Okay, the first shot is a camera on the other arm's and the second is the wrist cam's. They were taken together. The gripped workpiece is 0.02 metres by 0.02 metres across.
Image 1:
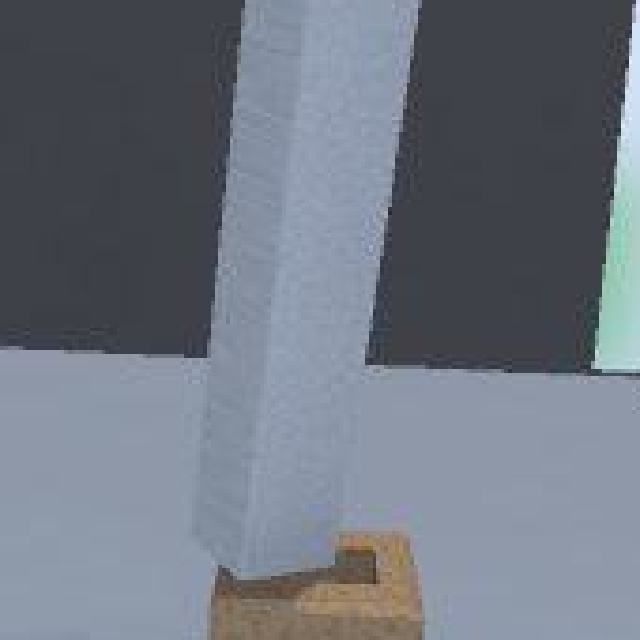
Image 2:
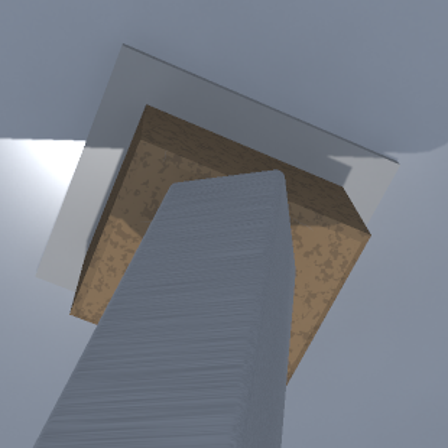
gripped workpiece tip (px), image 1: (261, 549)
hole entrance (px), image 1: (320, 563)
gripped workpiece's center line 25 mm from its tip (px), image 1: (278, 420)
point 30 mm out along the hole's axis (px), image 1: (330, 401)
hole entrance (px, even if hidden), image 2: (214, 281)
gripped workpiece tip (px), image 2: (232, 231)
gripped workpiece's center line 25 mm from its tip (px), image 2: (216, 290)
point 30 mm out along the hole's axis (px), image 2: (222, 358)
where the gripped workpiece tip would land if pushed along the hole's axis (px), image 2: (232, 226)
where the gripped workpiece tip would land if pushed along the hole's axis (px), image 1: (261, 562)

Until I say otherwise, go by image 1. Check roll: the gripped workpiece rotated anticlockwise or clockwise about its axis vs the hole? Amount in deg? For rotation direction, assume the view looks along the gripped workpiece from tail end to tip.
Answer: 33° anticlockwise

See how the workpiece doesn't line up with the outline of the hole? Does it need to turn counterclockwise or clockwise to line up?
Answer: clockwise

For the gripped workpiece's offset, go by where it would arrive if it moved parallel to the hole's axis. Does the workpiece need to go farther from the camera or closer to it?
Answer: Farther from the camera, by 1.4 mm.

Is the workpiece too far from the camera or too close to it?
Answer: Too close to the camera, by 1.4 mm.

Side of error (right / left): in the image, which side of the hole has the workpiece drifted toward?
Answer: Left

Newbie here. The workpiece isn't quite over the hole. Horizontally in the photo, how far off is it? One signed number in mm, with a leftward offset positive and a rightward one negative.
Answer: +10.8 mm

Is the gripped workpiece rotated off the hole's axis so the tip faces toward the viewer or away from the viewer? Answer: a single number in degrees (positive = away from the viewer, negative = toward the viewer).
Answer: +8

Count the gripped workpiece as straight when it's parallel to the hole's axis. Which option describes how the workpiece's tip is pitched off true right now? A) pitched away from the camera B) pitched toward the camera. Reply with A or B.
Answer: A

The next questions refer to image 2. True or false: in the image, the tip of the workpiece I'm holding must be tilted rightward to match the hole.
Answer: False
